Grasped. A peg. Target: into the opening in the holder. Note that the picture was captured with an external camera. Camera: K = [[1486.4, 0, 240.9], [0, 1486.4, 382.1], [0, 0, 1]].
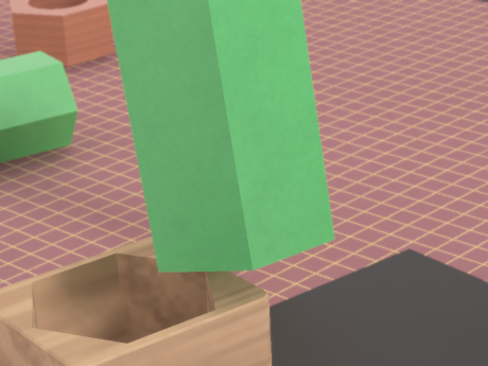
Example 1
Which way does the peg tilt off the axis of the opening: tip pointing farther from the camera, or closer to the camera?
closer

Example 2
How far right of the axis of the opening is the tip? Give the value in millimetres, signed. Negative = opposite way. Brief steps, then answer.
Tip at (241, 242), opening at (121, 295)
Gap along the axis ≈ 6.8 mm
Pushed straight in, it lands at (243, 278)
Its miss has a component of 122.9 px right
Scale that way ≈ 5.97 px/mm
Offset = 122.9 / 5.97 = 20.6 mm
Answer: 20.6

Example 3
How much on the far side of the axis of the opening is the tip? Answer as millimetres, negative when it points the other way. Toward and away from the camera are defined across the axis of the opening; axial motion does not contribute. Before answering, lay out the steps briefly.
Tip at (241, 242), opening at (121, 295)
Gap along the axis ≈ 6.8 mm
Pushed straight in, it lands at (243, 278)
Its miss has a component of 8.0 px farther from the camera
Scale that way ≈ 2.63 px/mm
Offset = 8.0 / 2.63 = 3.0 mm
Answer: 3.0

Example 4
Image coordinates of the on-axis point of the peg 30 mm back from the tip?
(211, 62)

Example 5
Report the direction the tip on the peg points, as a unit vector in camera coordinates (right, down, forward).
[0.16, 0.92, 0.37]
